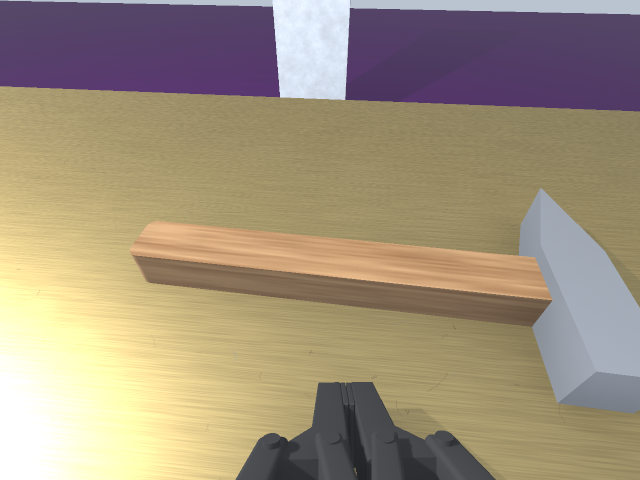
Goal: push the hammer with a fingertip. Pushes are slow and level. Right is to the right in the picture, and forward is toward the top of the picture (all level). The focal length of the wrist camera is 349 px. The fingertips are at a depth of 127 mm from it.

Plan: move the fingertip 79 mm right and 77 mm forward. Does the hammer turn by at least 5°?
Yes.

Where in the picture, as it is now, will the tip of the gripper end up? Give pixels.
(489, 255)
